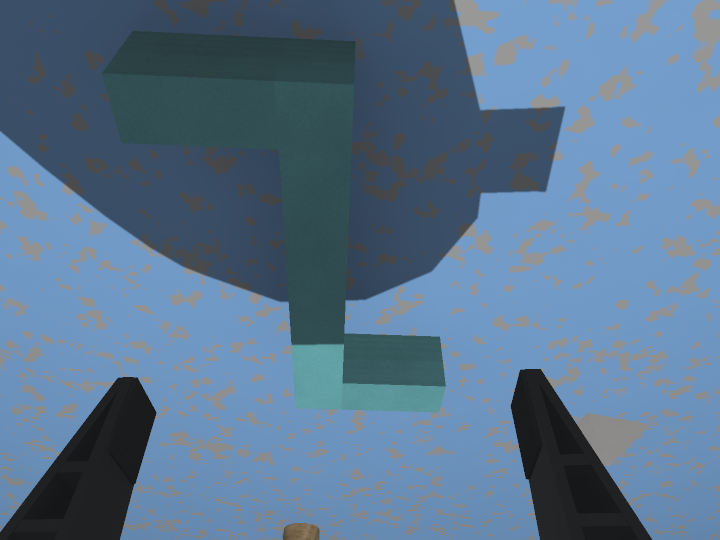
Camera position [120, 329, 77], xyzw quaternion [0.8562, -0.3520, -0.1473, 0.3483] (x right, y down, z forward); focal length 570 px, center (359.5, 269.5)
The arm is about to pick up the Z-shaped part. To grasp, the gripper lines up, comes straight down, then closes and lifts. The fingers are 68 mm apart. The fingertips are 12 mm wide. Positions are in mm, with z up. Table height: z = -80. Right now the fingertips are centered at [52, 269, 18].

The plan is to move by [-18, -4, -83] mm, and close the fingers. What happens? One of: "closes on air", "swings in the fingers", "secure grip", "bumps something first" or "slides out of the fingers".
secure grip
